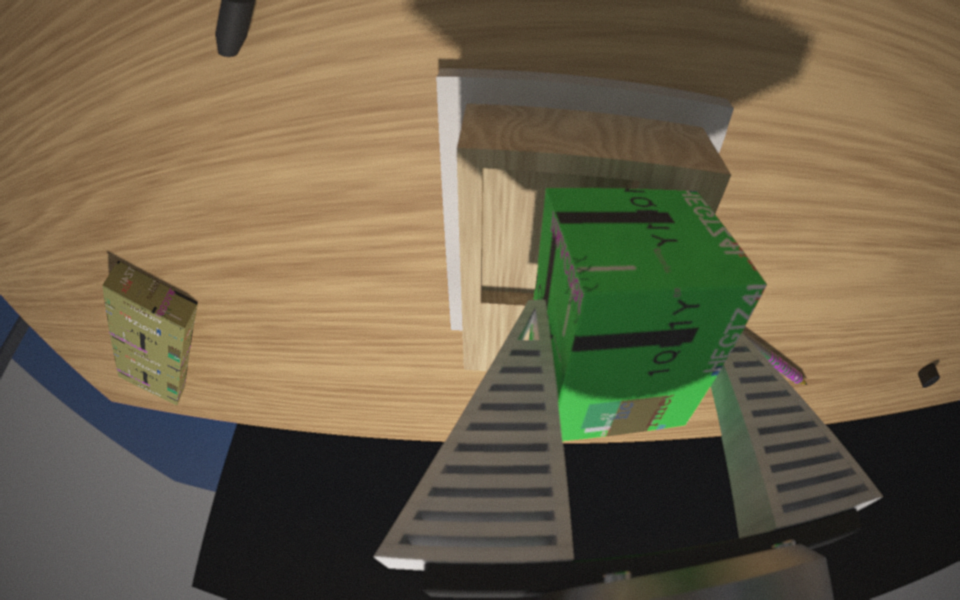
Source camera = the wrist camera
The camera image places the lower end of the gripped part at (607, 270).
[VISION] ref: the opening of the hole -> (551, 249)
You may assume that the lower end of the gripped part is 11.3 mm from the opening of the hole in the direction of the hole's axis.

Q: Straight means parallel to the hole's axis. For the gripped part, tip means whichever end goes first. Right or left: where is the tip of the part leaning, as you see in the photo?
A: left
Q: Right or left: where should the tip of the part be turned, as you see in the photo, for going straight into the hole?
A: right
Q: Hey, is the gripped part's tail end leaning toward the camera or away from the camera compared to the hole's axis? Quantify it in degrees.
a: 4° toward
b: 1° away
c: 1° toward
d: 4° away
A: a
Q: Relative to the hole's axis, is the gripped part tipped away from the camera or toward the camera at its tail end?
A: toward
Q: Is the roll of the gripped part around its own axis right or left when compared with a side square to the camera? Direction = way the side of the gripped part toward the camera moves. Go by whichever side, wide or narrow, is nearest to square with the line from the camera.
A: right
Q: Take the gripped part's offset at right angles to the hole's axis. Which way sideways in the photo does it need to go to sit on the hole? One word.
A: left
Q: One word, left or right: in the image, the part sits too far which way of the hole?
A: right
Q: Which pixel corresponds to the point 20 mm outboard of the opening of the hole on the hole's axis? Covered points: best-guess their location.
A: (553, 297)
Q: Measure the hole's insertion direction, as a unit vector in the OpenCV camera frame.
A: [0.07, -0.76, 0.64]
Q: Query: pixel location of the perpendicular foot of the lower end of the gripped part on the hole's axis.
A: (552, 275)
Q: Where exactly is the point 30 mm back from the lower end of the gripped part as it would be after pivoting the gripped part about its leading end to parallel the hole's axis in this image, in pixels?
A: (618, 355)
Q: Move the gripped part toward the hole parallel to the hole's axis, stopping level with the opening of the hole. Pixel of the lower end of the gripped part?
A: (602, 244)
